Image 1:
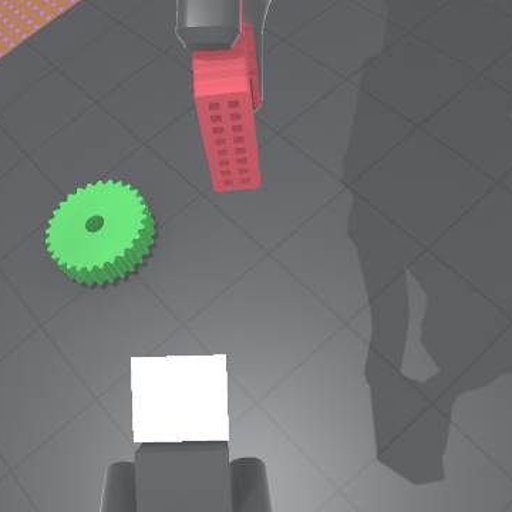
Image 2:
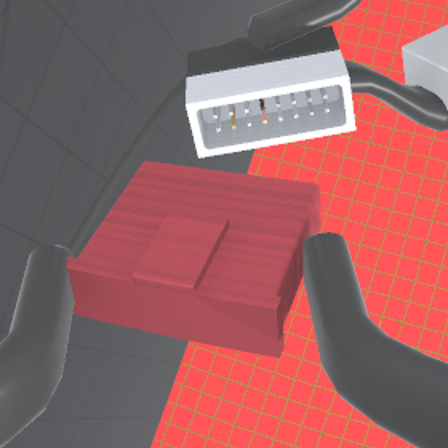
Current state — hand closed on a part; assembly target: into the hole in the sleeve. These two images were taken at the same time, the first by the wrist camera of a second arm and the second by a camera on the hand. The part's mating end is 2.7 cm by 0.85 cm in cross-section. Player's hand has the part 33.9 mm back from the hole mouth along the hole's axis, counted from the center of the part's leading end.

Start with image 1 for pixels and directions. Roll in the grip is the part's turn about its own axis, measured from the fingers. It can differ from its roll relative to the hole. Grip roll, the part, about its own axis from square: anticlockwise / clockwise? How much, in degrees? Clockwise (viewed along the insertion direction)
4° anticlockwise
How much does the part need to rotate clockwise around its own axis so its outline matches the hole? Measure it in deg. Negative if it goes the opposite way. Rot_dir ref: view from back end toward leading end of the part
-6
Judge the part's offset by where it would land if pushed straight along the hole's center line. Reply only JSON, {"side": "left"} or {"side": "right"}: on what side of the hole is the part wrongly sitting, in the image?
{"side": "right"}
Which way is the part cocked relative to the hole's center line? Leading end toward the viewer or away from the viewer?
toward
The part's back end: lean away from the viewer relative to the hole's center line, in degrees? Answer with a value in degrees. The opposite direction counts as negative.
21
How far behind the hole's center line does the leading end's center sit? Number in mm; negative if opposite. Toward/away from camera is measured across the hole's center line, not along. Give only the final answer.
7.2
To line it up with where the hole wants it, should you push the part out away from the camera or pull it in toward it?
Pull in
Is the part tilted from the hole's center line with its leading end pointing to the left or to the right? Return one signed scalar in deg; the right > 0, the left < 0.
1
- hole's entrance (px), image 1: (183, 356)
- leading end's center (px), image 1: (230, 146)
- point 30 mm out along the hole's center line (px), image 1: (177, 158)
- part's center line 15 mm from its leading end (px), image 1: (225, 79)
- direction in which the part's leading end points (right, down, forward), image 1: [0.04, 0.91, -0.42]
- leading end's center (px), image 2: (231, 193)
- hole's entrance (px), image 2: (272, 117)
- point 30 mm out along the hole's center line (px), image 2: (286, 214)
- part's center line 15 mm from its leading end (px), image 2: (194, 262)
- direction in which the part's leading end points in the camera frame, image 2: [0.34, -0.49, 0.80]
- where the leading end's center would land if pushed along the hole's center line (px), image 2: (225, 85)
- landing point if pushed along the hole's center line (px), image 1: (238, 354)
